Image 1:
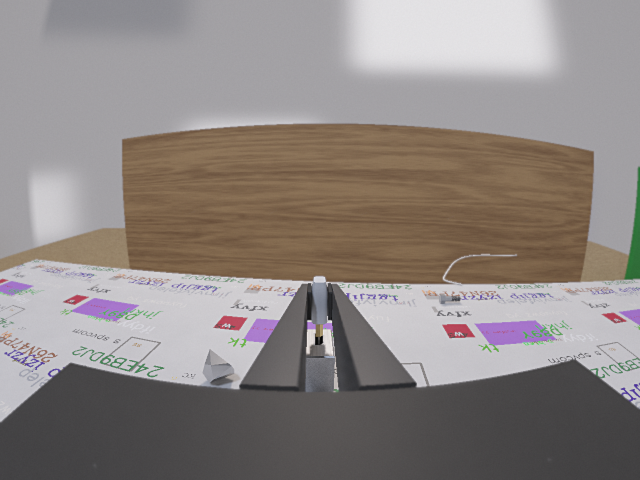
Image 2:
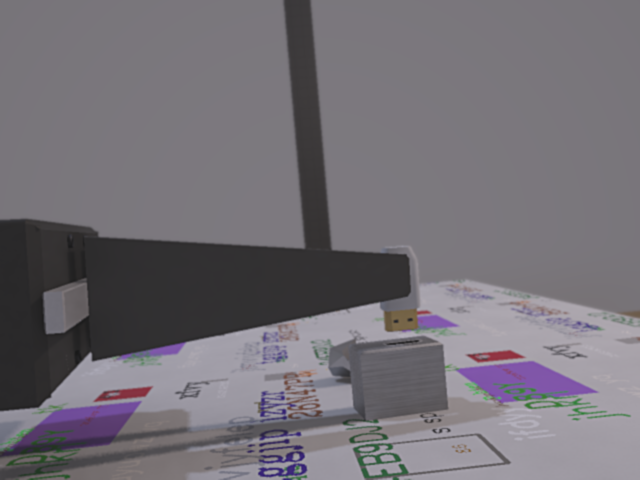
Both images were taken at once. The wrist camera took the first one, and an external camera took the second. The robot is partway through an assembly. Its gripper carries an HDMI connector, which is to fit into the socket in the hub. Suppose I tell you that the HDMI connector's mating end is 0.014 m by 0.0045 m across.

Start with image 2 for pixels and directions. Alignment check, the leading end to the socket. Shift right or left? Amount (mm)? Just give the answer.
0 mm
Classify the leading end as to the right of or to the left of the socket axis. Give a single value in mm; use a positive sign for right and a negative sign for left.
0
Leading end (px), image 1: (319, 331)
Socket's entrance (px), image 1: (319, 339)
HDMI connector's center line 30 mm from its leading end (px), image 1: (319, 287)
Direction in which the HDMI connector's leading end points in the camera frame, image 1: [-0.01, 0.98, 0.20]
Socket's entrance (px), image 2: (403, 342)
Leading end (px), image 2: (402, 329)
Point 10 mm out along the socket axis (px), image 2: (401, 319)
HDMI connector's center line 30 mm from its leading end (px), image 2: (396, 259)
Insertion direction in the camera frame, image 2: [0.09, 1.00, 0.03]
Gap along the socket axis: 5 mm
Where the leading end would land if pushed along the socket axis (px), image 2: (403, 342)
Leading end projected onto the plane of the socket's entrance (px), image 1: (319, 339)
